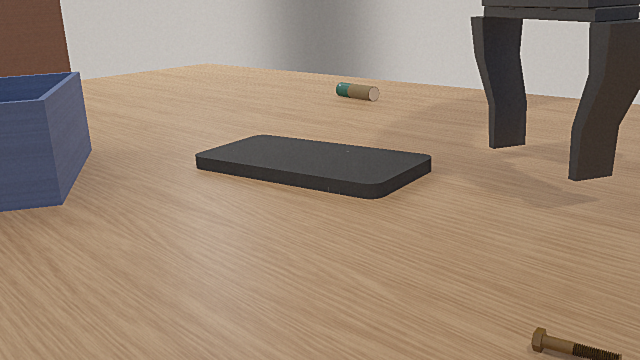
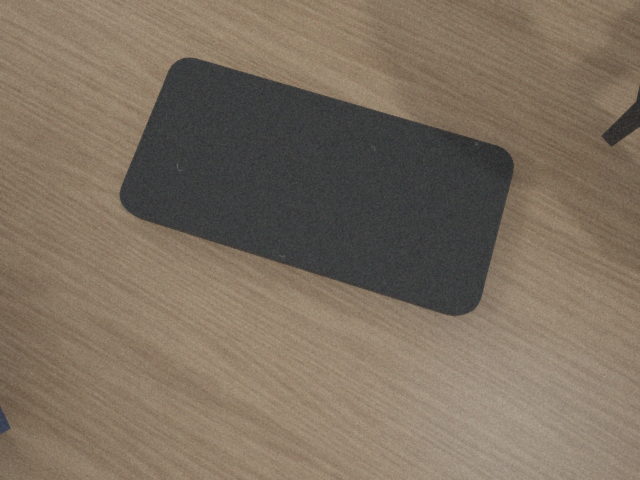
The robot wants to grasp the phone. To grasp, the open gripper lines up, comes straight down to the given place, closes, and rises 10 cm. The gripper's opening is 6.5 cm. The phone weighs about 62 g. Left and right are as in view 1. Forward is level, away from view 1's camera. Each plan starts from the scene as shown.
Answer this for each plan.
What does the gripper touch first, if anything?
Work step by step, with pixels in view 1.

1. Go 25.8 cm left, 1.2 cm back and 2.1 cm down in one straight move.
Path of the gripper's tip: (544, 160) to (57, 228)
Height above the table: 1.3 cm to -0.7 cm
After 6.3 cm, a finger hits the phone at (417, 159).
Answer: The phone

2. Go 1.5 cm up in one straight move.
Path of the gripper's tip: (544, 160) to (546, 131)
Height above the table: 1.3 cm to 2.9 cm
Nothing is in the way.
Answer: Nothing

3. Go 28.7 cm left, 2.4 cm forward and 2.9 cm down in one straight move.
Path of the gripper's tip: (544, 160) to (34, 221)
Height above the table: 1.3 cm to -1.6 cm
After 5.1 cm, a finger hits the phone at (430, 155).
Answer: The phone

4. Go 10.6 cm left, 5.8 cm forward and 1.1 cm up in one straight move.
Path of the gripper's tip: (544, 160) to (339, 126)
Height above the table: 1.3 cm to 2.4 cm
Nothing is in the way.
Answer: Nothing

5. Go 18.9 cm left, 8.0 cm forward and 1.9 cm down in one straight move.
Path of the gripper's tip: (544, 160) to (215, 170)
Height above the table: 1.3 cm to -0.5 cm
After 5.5 cm, a finger hits the phone at (397, 150).
Answer: The phone
